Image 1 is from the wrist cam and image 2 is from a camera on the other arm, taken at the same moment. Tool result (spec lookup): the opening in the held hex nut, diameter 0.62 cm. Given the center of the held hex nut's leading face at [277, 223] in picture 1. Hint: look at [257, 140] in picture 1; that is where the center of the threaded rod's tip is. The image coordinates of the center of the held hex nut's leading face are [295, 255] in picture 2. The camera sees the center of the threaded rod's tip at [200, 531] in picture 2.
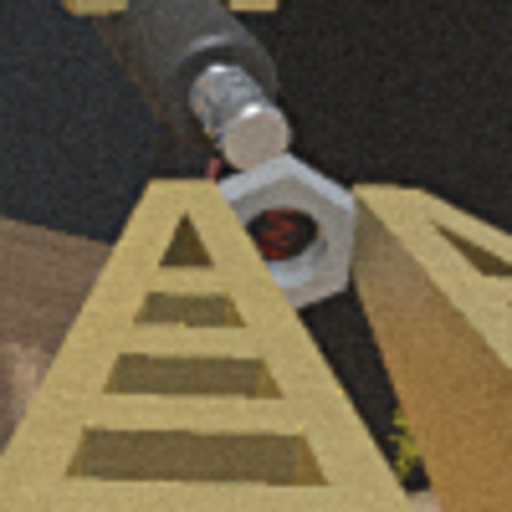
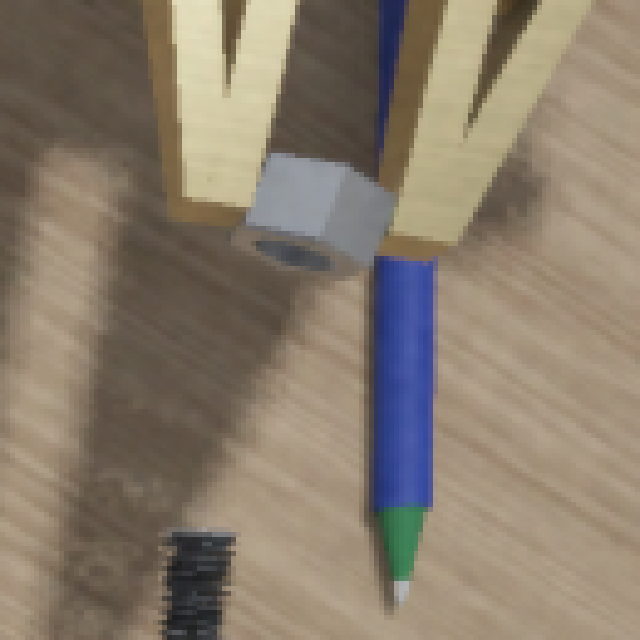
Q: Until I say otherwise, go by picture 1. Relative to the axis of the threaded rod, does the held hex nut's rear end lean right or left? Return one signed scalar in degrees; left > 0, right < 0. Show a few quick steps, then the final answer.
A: Leading end at [277, 223]
10 mm back along its center line: [286, 271]
If it were straight, that would be at [324, 285]
The difference has a component of 37.8 px left
At about 14.0 px/mm, that's 37.8 / 14.0 = 2.7 mm
Its rear end leans asin(2.7 / 10) = 16° that way, so its leading end points right
=> 16

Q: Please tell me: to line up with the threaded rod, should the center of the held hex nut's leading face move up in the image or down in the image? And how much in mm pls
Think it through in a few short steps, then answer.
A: Leading end at [277, 223], threaded rod at [257, 140]
Gap along the axis ≈ 19.5 mm
Pushed straight on, it lands at [203, 125]
Its miss has a component of 17.6 px up in the image
Scale that way ≈ 10.84 px/mm
Offset = 17.6 / 10.84 = 1.6 mm
=> down, 1.6 mm
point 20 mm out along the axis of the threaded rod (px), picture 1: [340, 242]
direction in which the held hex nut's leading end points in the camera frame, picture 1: [0.18, -0.36, 0.92]
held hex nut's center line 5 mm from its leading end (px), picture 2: [321, 184]
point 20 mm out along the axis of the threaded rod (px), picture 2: [222, 251]
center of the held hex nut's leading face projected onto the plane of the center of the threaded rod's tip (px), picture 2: [271, 532]

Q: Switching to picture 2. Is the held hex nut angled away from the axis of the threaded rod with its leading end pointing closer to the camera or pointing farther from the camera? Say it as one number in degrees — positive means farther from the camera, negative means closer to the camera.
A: 1
